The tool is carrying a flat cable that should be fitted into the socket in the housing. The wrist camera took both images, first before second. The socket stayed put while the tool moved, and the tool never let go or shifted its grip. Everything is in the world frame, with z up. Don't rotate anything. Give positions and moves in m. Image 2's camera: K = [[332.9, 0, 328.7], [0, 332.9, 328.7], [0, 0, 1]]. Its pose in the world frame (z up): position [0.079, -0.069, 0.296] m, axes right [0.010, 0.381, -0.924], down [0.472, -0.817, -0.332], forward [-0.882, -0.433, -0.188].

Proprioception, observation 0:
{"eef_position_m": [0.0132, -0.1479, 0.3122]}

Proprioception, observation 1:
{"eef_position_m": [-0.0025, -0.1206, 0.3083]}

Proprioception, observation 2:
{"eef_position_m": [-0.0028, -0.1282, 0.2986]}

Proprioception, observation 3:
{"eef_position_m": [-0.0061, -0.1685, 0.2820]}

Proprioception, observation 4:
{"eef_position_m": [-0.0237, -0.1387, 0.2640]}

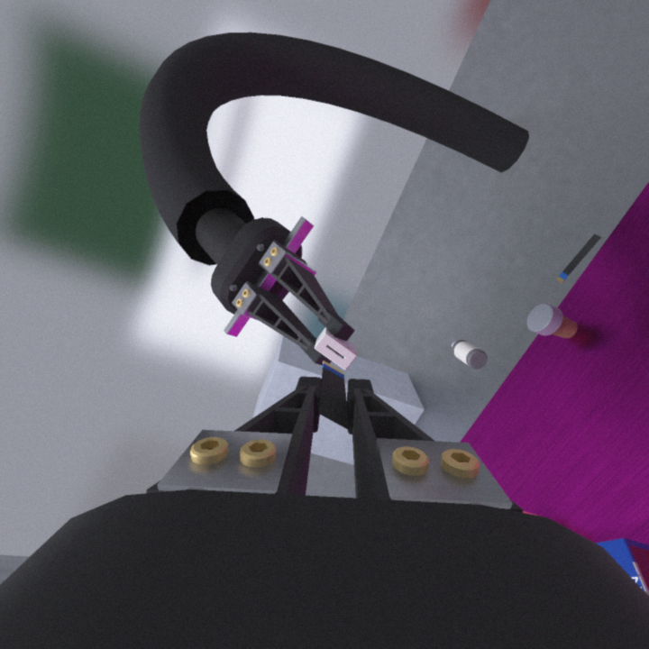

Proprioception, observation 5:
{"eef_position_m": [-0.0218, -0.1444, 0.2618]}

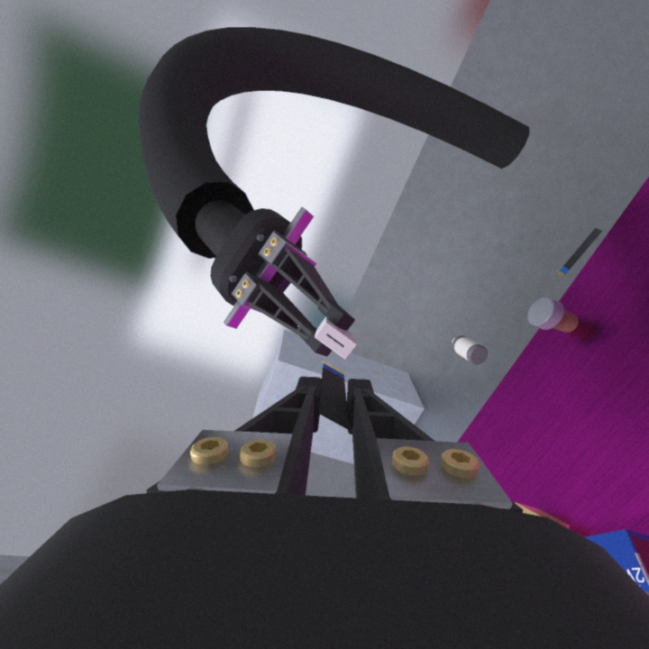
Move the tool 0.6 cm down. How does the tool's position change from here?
[0.0000, 0.0000, -0.0060]
